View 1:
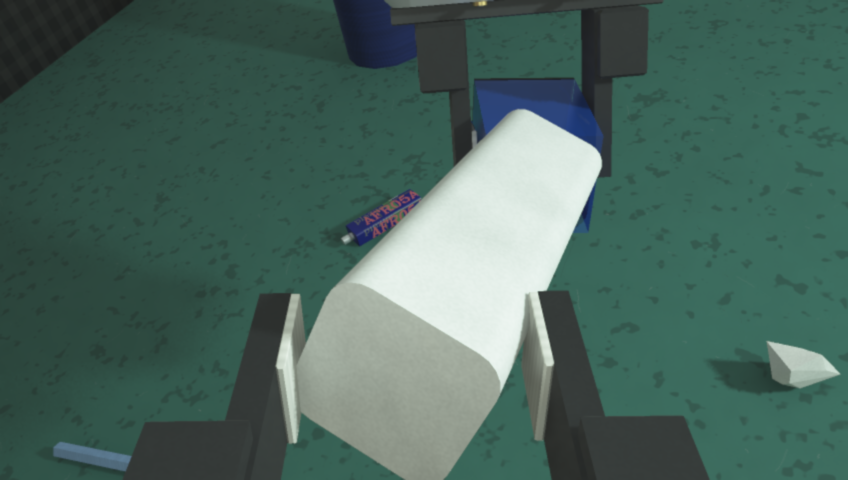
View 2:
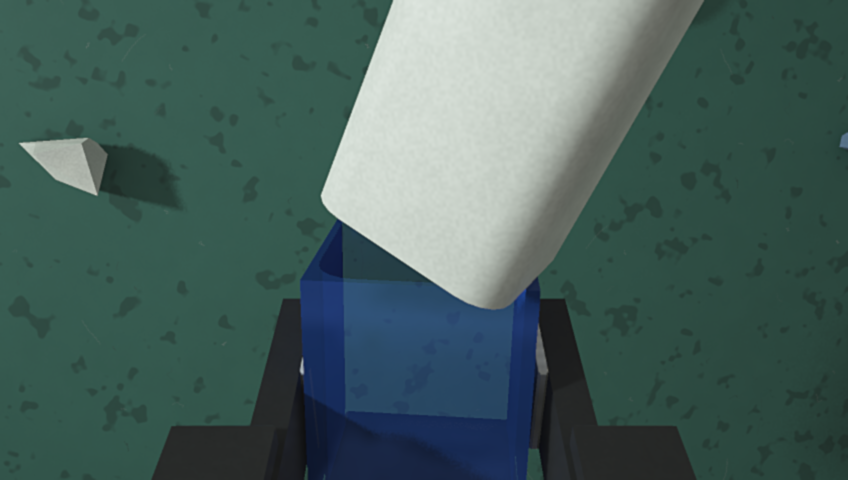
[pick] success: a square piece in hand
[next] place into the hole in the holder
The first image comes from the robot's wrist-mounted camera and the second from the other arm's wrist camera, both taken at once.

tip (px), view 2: (445, 224)
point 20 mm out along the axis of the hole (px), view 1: (549, 218)
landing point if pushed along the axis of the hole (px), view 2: (443, 264)
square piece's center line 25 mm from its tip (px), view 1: (517, 199)
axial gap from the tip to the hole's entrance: 7 mm

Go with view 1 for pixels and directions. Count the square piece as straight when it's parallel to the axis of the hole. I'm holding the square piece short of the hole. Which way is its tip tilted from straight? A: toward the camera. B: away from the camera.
B

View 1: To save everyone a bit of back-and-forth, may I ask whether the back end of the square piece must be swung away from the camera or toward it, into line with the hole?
Away

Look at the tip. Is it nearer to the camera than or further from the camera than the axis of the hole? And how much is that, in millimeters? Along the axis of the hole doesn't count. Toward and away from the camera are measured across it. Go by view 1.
nearer, 10 mm
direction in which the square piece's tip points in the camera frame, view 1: [0.35, -0.39, 0.85]
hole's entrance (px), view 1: (539, 187)
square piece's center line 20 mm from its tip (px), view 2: (493, 123)
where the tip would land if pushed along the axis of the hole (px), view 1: (531, 162)
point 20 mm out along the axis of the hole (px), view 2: (429, 140)

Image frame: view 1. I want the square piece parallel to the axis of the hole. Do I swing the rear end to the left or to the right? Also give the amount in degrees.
right, 17 degrees
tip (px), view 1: (535, 173)
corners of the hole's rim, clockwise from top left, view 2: (347, 213), (519, 220), (530, 286), (310, 277)
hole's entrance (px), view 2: (427, 245)

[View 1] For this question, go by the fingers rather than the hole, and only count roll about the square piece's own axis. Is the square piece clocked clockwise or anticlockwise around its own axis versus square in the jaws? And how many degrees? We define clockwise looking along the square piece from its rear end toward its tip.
clockwise, 24 degrees
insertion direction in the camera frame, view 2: [-0.02, 0.95, 0.32]

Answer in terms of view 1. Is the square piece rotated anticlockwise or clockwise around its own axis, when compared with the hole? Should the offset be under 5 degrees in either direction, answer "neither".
clockwise

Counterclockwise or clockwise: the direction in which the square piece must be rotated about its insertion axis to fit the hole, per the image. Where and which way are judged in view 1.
counterclockwise

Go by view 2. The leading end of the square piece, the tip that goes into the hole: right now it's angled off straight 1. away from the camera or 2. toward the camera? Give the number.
1
